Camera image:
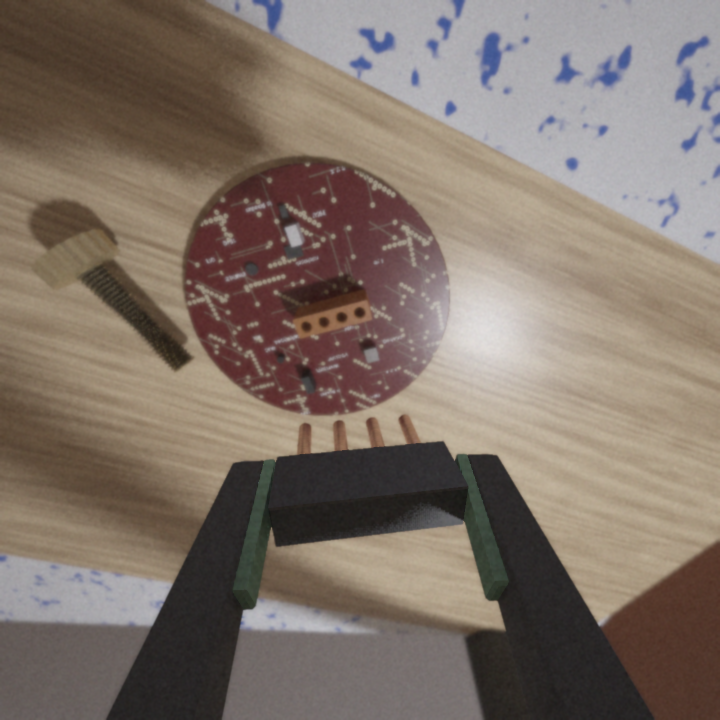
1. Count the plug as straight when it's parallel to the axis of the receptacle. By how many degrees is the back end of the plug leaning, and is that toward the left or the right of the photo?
5°, toward the right.
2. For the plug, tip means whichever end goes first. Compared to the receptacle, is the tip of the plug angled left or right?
Left.
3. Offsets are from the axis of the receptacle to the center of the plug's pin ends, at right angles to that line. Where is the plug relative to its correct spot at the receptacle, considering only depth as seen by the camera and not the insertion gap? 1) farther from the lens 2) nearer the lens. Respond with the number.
2
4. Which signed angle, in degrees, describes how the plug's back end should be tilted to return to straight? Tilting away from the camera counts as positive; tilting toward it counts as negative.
+5°
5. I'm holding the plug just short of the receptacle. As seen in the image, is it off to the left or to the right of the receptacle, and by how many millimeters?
To the right, 9 mm
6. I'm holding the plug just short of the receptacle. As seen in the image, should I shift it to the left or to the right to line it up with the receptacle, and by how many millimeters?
To the left, 9 mm
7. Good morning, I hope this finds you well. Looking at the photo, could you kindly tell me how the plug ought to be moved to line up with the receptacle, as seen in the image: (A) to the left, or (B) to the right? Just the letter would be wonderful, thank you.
A
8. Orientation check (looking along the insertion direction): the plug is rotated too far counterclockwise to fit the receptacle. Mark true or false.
False
